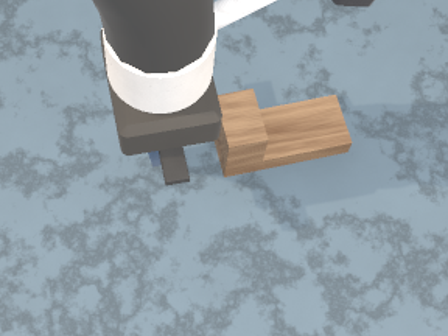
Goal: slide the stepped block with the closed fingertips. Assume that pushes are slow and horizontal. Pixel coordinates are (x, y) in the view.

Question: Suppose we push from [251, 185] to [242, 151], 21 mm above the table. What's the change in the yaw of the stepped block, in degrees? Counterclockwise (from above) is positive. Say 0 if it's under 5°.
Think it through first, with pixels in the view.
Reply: In the view, it goes mostly up.
The center of mass is at [265, 133].
The push's line passes left of the center of mass.
Pushing up, left of the center of mass, turns it clockwise.
Answer: -16
